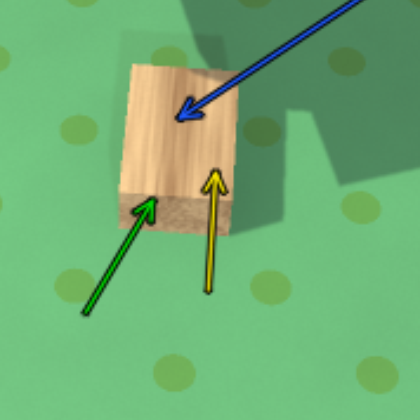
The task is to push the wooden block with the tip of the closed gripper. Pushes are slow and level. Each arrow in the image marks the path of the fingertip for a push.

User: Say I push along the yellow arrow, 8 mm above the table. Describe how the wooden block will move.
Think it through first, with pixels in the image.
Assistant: The push goes from (208, 290) to (215, 172).
In the image, it goes mostly up.
The center of mass is at (179, 149). Projected to the push's height, it's at (179, 143).
The push's line passes right of the center of mass.
Pushing up, right of the center of mass, turns it counterclockwise.
Answer: It slides, and turns counterclockwise by about 20° (seen from above).
